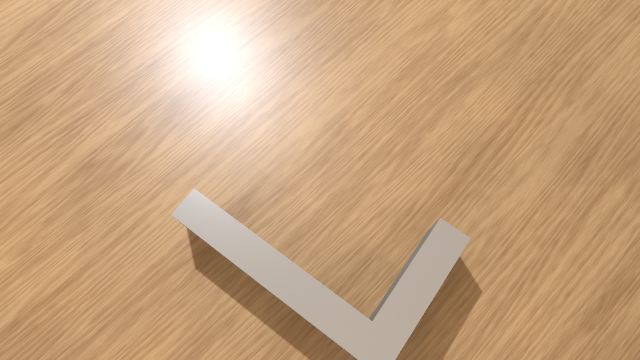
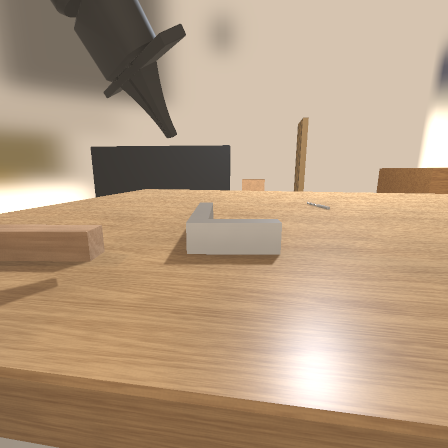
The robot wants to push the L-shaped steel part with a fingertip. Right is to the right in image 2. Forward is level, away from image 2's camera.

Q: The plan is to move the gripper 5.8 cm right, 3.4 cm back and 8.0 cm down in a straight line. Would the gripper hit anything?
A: Yes.
